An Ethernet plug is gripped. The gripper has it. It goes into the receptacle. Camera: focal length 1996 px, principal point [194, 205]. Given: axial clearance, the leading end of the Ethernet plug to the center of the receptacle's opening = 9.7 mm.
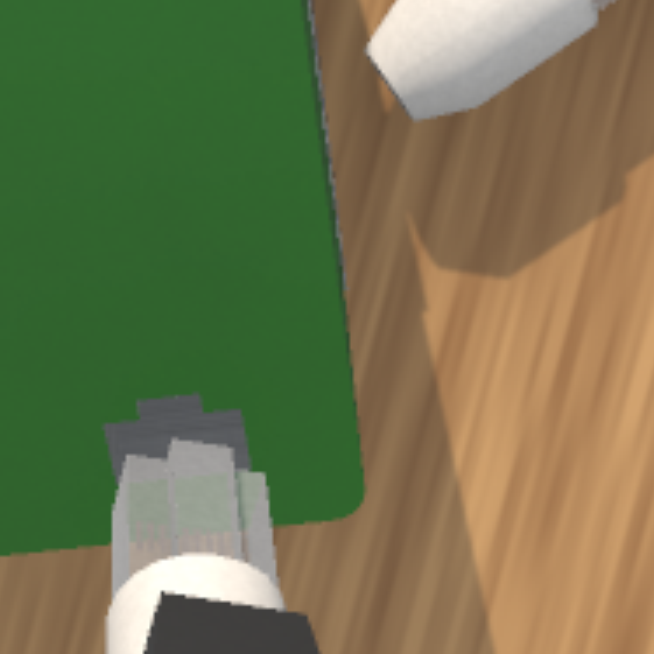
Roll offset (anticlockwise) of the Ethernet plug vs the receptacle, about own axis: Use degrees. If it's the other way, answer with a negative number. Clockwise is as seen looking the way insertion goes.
-21
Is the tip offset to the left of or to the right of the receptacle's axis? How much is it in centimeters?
Right, 0.1 cm
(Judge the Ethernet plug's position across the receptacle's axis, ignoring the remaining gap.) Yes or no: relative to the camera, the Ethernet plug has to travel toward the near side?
No
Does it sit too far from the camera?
No.
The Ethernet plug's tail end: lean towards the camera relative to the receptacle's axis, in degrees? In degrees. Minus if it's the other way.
3
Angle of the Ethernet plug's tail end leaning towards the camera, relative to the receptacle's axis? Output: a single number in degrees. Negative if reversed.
3
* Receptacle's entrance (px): [177, 447]
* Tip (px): [187, 492]
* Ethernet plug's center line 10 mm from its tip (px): [193, 574]
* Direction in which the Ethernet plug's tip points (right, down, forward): [-0.04, -0.52, 0.85]
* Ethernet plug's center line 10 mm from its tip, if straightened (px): [187, 579]
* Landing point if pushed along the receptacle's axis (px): [188, 416]
